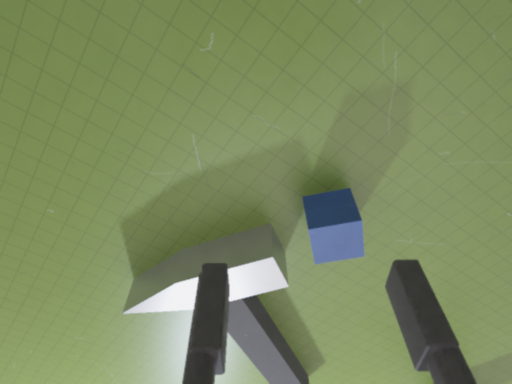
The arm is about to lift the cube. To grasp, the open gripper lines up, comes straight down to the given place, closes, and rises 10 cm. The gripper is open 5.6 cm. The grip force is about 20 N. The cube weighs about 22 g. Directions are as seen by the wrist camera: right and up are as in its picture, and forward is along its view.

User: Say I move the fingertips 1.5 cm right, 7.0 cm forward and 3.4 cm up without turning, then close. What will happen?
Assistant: The fingers miss it, and close on air.

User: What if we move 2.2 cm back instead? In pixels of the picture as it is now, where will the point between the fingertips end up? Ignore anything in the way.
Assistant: [320, 293]

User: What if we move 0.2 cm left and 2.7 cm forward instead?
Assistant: [294, 260]
